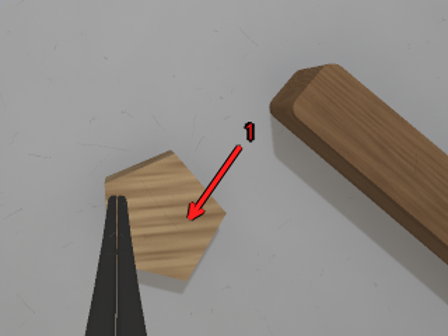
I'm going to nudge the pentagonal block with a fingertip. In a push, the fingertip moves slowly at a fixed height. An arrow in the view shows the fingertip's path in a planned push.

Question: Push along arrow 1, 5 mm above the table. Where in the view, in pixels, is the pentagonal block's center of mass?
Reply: (158, 213)

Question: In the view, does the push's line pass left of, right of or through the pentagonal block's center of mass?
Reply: Right of it

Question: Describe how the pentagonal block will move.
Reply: It slides, and turns clockwise by about 30° (seen from above).
